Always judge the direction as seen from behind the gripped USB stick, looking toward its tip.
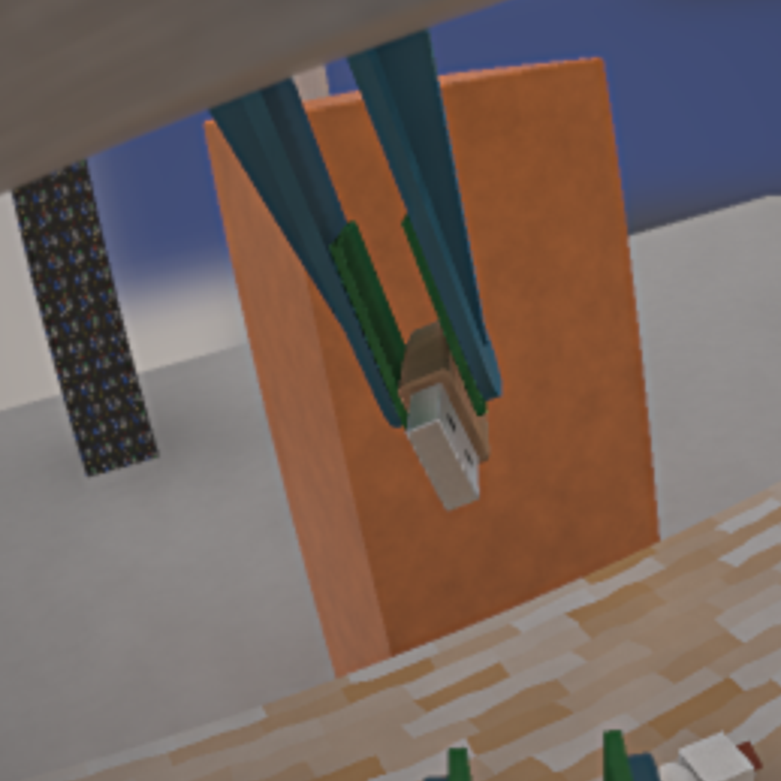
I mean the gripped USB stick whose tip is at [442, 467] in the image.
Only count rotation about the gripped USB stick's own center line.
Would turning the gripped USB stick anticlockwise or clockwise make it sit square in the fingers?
anticlockwise
